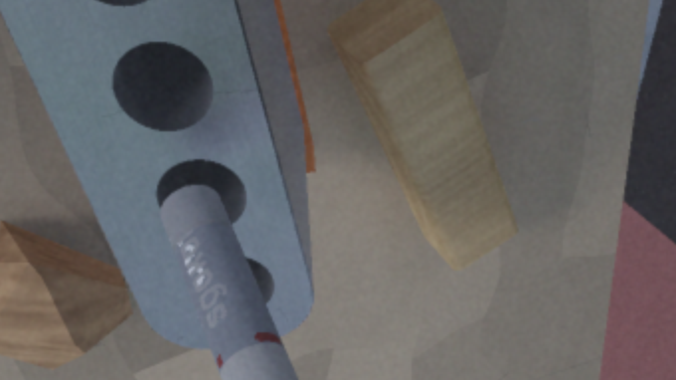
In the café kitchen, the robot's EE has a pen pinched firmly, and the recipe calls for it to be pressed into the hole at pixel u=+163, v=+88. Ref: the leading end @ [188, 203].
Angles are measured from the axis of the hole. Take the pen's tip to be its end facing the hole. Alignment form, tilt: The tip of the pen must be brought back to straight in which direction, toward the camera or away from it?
The tip must be brought back 5.2° away from the camera.

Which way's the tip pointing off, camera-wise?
Toward the camera.

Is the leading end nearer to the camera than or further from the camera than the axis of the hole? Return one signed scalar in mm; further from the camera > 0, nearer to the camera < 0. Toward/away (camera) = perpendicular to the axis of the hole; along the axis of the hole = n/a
11.8

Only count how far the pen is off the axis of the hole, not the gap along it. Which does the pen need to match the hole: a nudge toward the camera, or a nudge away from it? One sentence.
It needs a nudge toward the camera.

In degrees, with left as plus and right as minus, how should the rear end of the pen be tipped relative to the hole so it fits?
+19.6°

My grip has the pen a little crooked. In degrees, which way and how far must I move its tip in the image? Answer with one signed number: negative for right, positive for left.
-19.6°

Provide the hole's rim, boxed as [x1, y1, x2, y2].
[112, 41, 213, 131]

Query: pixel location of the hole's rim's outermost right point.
[213, 96]

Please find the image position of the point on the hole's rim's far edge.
[159, 130]

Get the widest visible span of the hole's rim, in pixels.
103 px

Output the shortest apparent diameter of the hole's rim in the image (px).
87 px

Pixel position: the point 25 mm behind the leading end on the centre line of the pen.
[240, 331]

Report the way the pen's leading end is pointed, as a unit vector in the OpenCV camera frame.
[-0.37, -0.77, 0.52]

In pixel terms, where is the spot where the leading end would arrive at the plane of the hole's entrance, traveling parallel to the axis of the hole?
[192, 160]

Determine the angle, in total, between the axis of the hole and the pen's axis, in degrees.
20.2°
